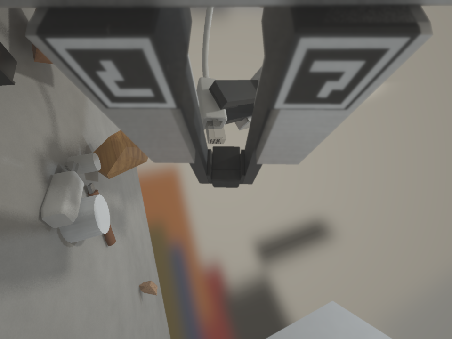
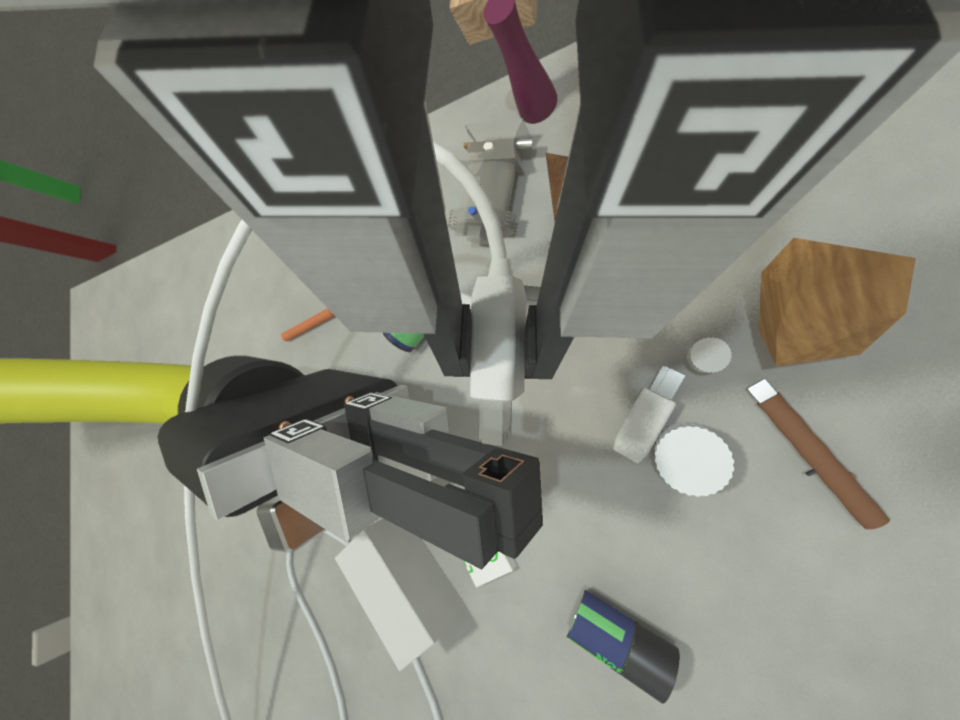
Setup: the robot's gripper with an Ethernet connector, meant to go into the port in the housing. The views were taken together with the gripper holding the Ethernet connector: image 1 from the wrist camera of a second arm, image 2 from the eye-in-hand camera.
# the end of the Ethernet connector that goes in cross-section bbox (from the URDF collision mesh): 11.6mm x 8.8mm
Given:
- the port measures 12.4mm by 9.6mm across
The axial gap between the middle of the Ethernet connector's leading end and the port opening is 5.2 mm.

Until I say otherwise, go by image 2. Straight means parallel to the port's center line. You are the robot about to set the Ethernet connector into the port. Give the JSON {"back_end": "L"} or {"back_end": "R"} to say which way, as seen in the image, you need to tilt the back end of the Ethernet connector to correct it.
{"back_end": "L"}

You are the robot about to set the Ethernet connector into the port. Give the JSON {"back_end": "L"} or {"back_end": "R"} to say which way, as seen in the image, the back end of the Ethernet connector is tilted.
{"back_end": "R"}

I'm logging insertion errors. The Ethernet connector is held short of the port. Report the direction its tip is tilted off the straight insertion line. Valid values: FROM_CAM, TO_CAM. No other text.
TO_CAM

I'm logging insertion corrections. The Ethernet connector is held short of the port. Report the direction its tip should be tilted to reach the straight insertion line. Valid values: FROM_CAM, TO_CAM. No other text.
FROM_CAM

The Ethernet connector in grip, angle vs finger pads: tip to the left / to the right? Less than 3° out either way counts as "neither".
neither

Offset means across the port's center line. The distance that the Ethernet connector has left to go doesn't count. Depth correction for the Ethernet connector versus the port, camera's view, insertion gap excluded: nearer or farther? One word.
nearer

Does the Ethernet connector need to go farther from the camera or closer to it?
Closer to the camera, by 9 mm.

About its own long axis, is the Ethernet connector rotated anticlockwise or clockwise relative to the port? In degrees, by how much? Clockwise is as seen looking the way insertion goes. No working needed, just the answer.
anticlockwise, 17°

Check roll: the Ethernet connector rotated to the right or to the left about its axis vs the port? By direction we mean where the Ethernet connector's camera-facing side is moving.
right
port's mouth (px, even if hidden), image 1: (226, 152)
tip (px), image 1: (217, 141)
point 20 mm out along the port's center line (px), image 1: (226, 128)
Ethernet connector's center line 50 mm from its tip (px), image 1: (207, 86)
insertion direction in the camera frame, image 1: [-0.02, 0.93, -0.36]
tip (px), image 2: (497, 439)
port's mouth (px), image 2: (501, 467)
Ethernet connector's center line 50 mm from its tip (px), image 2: (500, 287)
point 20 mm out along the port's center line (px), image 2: (496, 408)
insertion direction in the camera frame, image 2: [0.09, 0.97, 0.24]
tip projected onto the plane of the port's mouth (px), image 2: (498, 454)
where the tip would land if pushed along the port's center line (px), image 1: (216, 148)

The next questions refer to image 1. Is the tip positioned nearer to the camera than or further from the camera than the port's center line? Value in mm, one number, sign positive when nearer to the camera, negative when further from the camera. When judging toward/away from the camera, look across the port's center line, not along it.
5

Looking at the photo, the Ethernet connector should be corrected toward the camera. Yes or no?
No
